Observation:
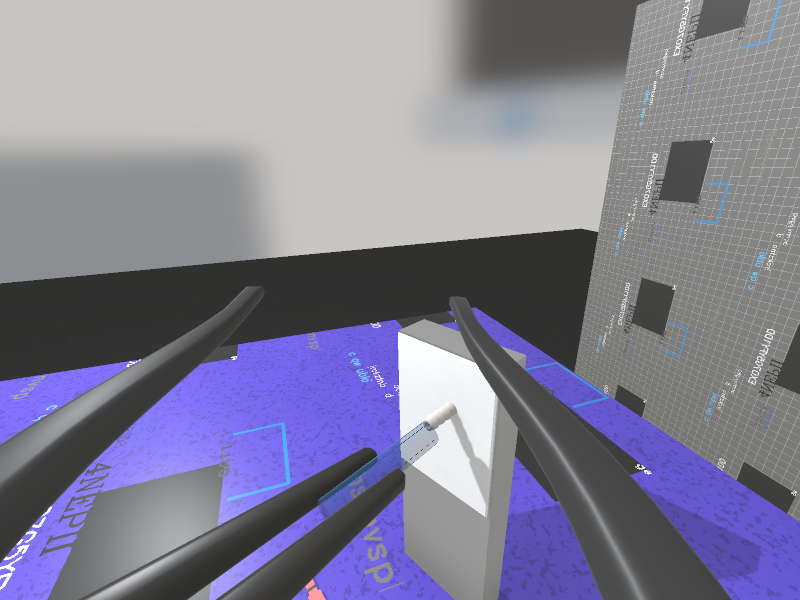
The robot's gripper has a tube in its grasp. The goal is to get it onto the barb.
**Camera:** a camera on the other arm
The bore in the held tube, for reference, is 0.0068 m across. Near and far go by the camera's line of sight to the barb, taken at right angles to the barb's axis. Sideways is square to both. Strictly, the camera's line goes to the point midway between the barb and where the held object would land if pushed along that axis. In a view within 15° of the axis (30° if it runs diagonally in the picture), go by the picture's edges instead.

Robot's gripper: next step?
Tilt the tube's back end 2° towards the camera, pivoting on its leading end. Move the tube 3 mm up in the image and 1 mm away from the camera. Then guide it straight on.
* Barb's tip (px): [427, 425]
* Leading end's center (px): [429, 433]
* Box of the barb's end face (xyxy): [423, 420, 431, 431]
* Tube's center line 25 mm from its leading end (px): [384, 468]
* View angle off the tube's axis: 56°
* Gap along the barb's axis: 2 mm
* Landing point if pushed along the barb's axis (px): [432, 430]
